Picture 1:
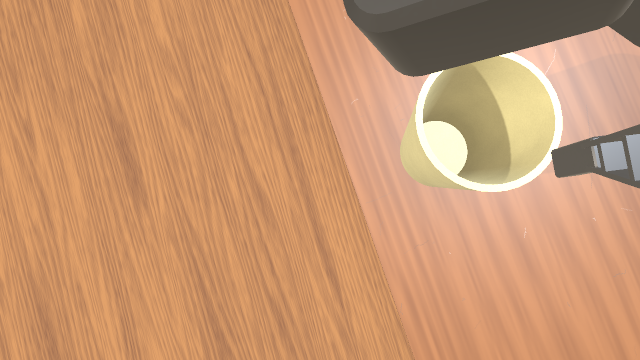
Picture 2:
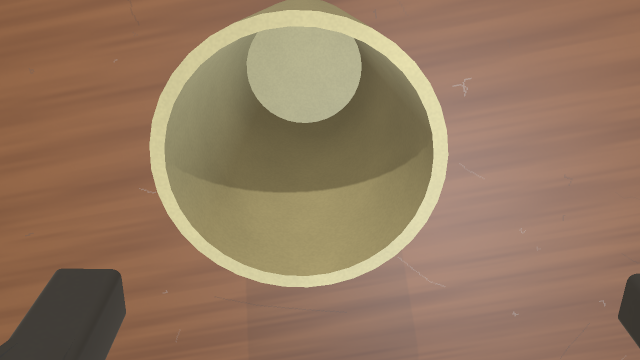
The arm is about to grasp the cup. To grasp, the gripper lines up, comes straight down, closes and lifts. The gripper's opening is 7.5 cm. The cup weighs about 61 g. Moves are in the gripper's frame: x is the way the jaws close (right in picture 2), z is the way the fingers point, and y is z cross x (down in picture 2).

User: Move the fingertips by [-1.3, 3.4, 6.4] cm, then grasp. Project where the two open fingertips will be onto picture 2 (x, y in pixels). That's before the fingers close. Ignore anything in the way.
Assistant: [155, 262] and [436, 265]

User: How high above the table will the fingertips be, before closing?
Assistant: 9.1 cm

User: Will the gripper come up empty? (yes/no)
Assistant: yes

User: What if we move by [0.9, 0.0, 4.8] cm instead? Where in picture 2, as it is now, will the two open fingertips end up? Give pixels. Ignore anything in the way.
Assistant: [226, 167] and [563, 171]

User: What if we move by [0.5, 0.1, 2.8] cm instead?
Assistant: [191, 211] and [580, 215]

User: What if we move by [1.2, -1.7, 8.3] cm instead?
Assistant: [249, 55] and [537, 59]
